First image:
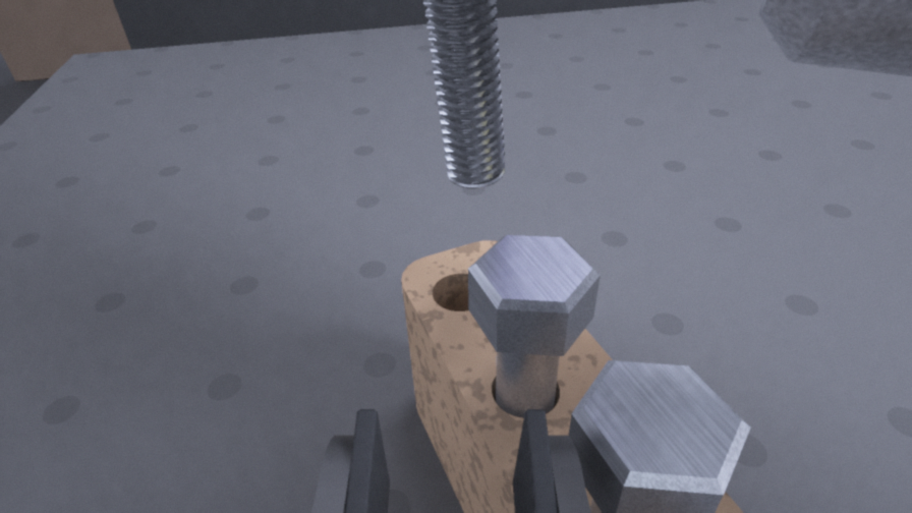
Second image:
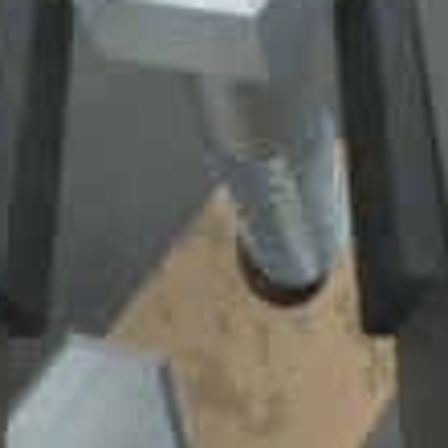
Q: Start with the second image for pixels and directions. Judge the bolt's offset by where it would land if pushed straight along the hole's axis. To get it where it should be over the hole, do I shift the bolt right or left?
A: left
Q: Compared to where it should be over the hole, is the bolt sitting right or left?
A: right
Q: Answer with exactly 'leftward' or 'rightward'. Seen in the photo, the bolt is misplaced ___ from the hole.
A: rightward
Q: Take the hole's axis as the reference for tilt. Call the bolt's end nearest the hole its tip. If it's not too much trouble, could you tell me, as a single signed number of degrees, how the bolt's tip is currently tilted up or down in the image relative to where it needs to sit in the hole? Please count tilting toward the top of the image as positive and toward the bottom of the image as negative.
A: -2°
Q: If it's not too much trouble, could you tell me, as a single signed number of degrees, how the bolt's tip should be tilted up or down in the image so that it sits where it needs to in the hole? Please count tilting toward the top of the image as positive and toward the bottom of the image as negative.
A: +2°
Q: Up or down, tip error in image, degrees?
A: Down 2°
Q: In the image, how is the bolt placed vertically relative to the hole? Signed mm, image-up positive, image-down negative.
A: -4.2 mm
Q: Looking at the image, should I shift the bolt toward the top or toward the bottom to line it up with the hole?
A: Shift it toward the top of the image.
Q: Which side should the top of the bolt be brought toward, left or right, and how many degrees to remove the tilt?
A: Right, 5°
